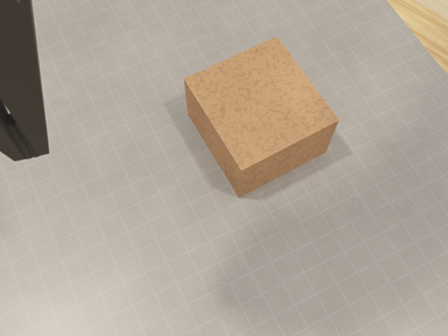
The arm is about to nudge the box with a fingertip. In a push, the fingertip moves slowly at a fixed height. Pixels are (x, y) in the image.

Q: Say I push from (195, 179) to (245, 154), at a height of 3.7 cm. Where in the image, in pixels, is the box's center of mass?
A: (257, 117)

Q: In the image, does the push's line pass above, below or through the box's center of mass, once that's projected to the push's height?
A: Below it

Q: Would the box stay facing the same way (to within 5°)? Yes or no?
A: No
